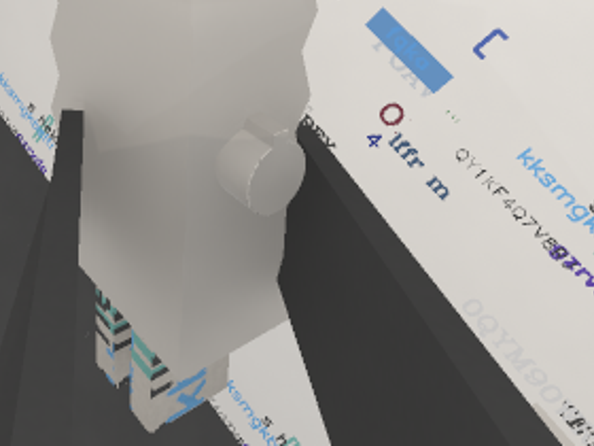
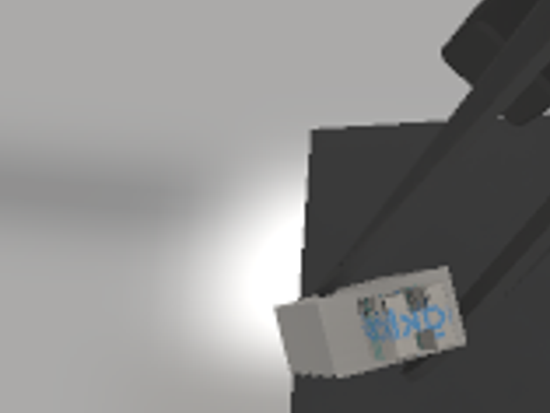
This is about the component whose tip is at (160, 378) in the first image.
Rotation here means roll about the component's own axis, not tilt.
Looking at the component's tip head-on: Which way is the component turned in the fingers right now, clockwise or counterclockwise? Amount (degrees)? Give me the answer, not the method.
32° clockwise
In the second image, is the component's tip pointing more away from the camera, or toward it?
Toward
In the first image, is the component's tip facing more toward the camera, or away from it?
Away
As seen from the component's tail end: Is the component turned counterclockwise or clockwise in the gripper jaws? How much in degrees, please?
32° counterclockwise
